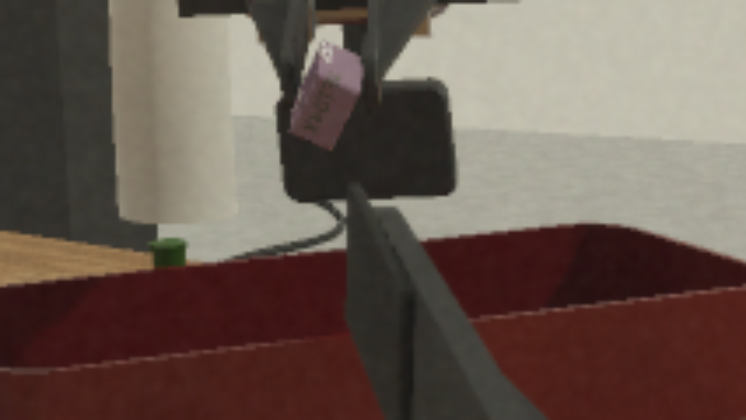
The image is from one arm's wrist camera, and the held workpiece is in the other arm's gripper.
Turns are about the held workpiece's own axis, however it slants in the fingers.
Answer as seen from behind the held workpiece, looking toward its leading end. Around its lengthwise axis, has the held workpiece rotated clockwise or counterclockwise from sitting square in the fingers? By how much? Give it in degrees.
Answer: Counterclockwise, 29°

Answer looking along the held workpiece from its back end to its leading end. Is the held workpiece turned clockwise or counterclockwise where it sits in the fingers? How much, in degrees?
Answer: Counterclockwise, 29°

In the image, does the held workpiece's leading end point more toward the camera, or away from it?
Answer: Toward

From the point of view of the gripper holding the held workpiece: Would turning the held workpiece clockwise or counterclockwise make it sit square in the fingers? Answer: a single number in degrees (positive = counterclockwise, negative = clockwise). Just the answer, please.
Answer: -29

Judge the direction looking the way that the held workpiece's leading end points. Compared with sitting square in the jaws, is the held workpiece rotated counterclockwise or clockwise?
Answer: Counterclockwise
